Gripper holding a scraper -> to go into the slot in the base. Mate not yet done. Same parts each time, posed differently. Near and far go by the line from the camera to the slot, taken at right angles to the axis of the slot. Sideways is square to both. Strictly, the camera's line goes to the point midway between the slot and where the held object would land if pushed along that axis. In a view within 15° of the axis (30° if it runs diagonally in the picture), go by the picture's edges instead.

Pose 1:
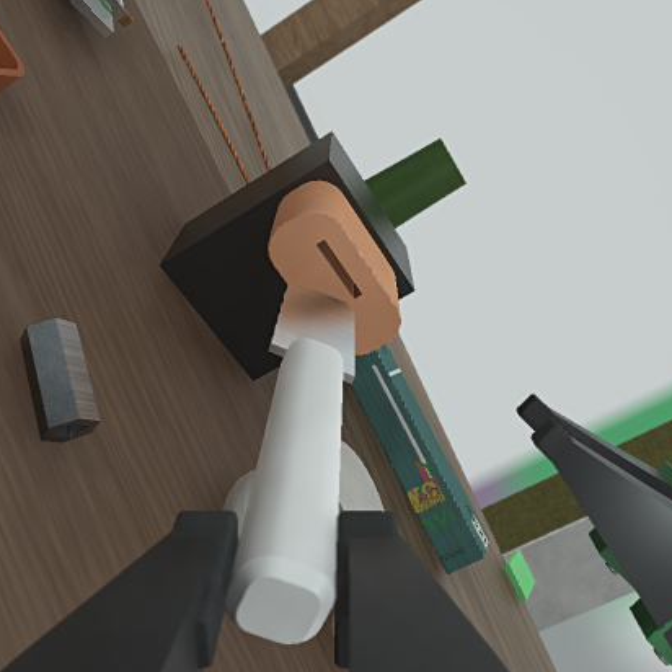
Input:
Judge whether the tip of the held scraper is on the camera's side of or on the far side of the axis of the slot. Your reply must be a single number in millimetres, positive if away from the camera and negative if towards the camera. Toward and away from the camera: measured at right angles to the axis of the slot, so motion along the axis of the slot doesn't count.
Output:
3.8
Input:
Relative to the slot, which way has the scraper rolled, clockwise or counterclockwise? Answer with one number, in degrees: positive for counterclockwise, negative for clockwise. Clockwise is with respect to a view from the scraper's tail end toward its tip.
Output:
34.2
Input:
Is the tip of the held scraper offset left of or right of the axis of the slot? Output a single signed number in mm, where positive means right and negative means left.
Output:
-5.6
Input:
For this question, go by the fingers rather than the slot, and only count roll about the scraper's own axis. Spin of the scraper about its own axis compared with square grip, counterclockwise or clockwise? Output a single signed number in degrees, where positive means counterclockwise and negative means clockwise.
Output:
-23.0
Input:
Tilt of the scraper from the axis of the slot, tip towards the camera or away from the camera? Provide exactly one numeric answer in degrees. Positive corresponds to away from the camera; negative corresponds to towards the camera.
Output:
6.4
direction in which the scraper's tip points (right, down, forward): [0.00, -0.32, 0.95]

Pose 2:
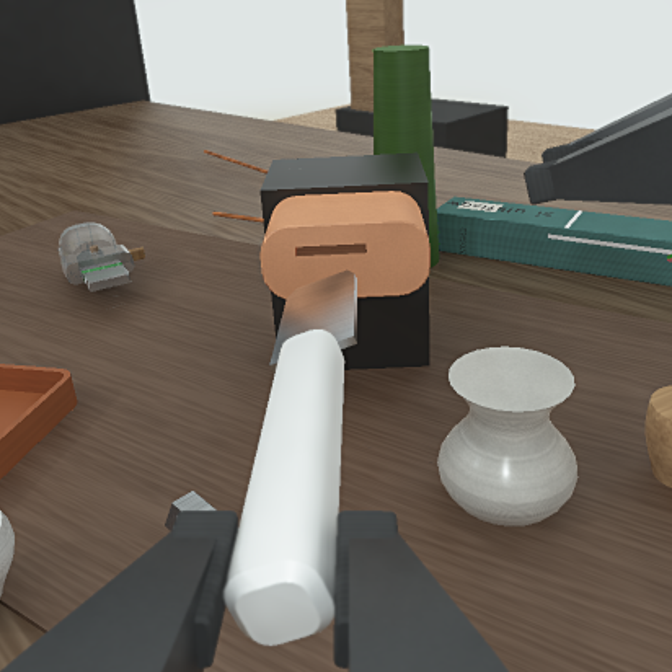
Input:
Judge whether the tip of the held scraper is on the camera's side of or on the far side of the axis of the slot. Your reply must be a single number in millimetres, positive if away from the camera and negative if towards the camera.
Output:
6.2
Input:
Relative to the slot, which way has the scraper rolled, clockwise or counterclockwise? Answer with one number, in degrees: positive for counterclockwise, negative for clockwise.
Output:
18.3
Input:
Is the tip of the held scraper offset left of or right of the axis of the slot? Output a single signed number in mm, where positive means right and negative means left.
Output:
-1.7
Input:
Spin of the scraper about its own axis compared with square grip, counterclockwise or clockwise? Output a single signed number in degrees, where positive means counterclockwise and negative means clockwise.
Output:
21.8
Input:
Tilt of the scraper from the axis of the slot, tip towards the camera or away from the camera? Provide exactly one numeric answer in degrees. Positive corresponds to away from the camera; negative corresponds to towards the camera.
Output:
3.1
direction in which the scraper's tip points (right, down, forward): [0.00, -0.36, 0.93]

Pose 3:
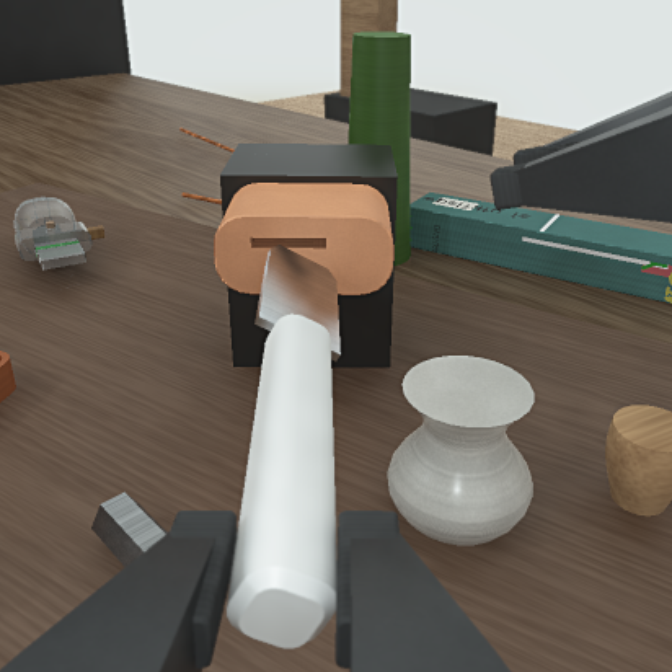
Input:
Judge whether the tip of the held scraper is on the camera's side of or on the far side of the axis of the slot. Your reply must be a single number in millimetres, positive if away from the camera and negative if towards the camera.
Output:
4.1
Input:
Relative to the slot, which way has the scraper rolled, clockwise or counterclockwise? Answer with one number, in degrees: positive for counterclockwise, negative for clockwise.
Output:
-28.6
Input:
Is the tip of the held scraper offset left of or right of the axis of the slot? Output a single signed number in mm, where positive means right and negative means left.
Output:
5.4
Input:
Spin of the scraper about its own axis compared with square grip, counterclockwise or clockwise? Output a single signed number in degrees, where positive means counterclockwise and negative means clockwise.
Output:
-28.6
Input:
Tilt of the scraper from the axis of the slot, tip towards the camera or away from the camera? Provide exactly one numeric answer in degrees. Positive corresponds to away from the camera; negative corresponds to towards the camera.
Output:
1.0
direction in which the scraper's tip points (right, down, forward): [-0.05, -0.41, 0.91]

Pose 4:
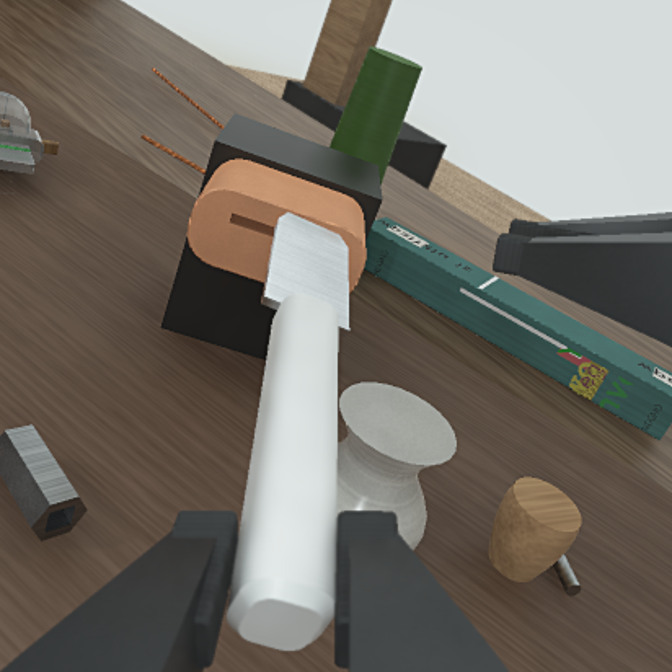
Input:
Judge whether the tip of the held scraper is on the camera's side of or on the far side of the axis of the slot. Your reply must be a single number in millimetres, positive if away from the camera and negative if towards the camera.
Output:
-6.2
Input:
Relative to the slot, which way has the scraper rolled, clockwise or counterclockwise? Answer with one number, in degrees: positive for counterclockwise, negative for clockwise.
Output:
-6.0
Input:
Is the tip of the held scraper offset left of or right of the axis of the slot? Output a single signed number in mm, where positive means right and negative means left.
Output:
13.8
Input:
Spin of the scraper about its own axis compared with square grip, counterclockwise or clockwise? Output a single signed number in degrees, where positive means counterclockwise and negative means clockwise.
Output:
-25.6
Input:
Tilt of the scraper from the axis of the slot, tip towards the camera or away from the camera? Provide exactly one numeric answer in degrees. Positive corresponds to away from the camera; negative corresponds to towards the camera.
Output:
-4.5
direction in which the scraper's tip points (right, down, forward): [-0.02, -0.50, 0.87]

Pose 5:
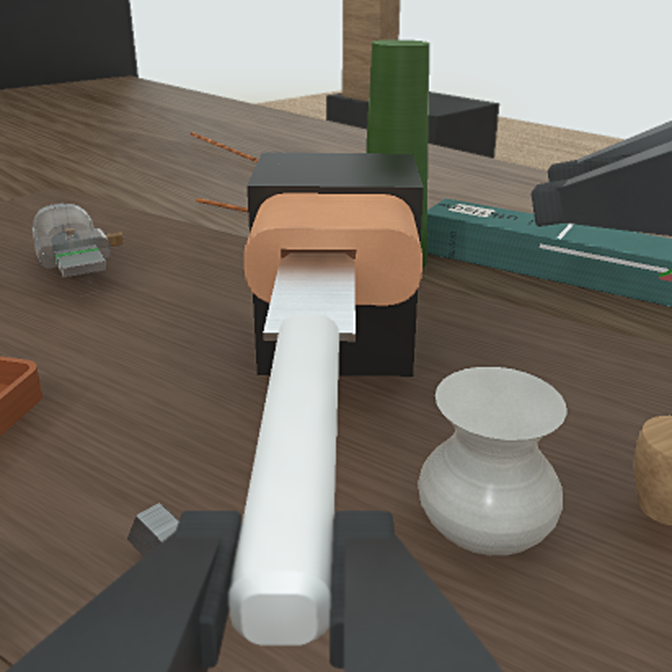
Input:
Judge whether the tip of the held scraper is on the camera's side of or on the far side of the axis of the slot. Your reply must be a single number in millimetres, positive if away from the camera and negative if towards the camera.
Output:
0.0
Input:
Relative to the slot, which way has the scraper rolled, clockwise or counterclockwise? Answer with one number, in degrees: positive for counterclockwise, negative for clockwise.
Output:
0.0
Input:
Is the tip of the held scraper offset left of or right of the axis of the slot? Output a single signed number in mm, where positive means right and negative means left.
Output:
0.0
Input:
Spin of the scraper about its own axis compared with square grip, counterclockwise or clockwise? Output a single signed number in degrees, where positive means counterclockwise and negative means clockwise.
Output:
0.0
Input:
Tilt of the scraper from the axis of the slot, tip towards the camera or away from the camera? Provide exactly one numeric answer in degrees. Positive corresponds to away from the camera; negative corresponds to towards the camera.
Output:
0.0
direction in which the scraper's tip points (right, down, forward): [-0.01, -0.42, 0.91]

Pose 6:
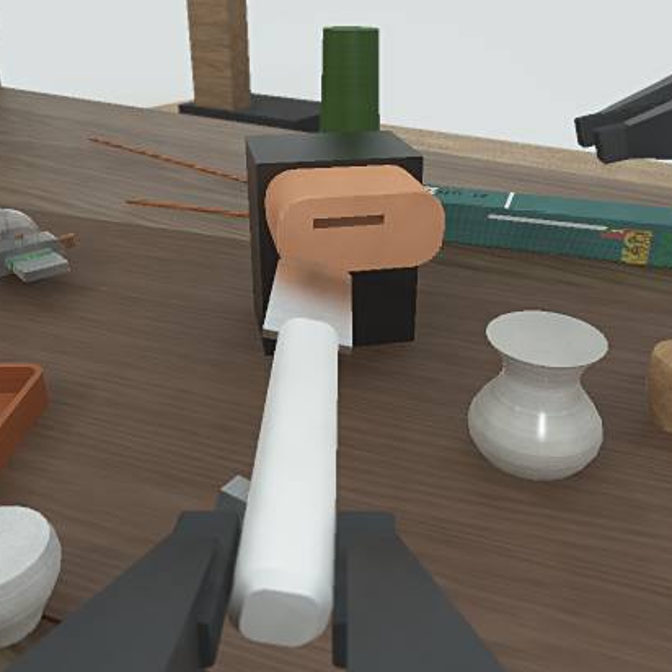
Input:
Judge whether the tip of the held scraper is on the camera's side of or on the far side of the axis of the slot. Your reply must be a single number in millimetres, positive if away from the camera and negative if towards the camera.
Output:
2.6
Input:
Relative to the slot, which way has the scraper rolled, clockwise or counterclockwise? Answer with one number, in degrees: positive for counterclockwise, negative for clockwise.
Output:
-13.1
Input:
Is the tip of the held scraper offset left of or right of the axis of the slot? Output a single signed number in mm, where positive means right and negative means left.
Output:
-16.1
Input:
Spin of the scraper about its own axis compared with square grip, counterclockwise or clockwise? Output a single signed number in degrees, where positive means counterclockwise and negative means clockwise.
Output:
-12.9
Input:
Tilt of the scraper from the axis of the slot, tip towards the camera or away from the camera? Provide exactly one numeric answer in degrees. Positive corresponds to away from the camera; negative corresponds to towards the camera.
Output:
5.9
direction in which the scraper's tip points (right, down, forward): [-0.02, -0.40, 0.91]

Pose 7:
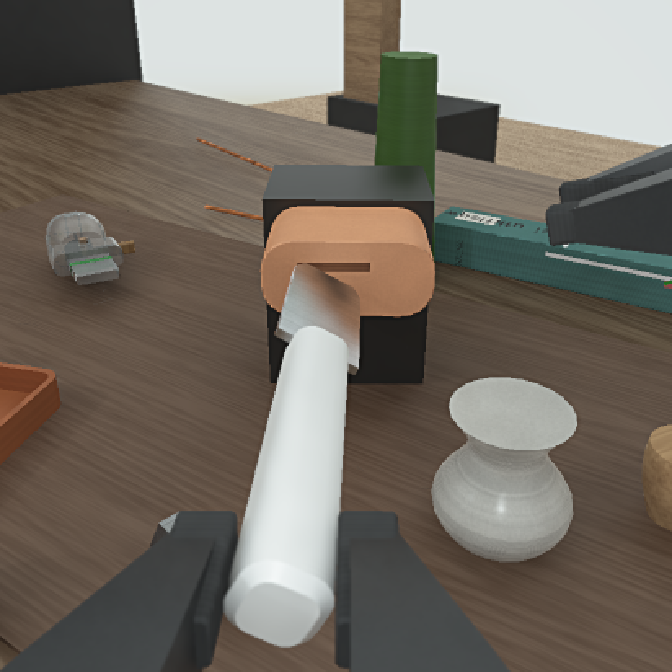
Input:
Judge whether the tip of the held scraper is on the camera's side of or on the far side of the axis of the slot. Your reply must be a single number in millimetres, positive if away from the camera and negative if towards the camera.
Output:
1.6
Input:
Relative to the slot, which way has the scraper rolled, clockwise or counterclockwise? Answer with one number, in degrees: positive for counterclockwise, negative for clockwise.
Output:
-28.3
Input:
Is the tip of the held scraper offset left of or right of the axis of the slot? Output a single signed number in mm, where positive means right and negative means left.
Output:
-1.5
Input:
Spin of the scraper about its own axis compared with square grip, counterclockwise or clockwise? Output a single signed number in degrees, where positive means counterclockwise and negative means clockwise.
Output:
-28.3
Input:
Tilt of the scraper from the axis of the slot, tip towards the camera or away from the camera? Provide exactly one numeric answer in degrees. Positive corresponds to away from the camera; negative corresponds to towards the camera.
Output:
3.5
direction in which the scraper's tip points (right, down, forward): [0.01, -0.37, 0.93]

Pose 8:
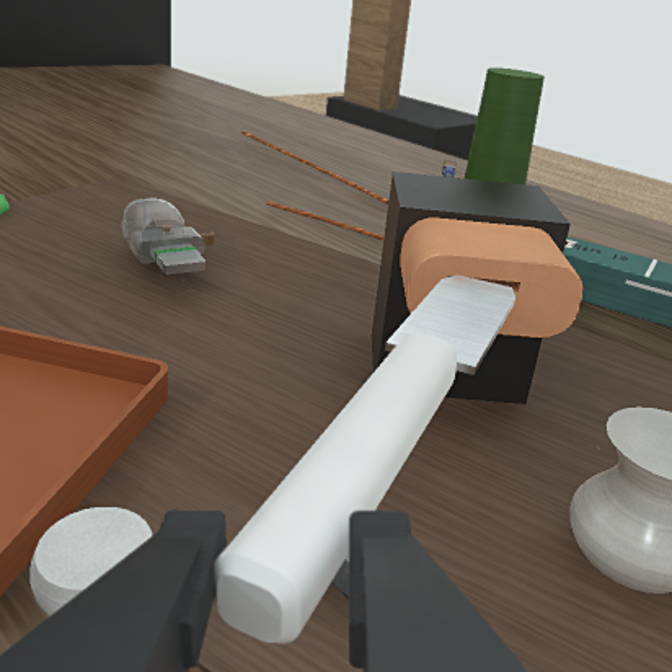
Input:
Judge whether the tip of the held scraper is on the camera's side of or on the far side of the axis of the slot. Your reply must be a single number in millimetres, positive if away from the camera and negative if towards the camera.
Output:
-5.5
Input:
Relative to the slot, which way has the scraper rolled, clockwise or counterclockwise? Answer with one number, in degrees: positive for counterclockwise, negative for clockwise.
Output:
1.7
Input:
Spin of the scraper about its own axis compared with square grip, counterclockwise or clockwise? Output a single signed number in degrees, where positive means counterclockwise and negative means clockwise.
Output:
-4.1
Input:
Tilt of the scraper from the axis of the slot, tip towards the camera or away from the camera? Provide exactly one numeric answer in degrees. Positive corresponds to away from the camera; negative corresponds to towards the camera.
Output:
12.5
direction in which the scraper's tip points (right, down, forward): [0.40, -0.35, 0.85]
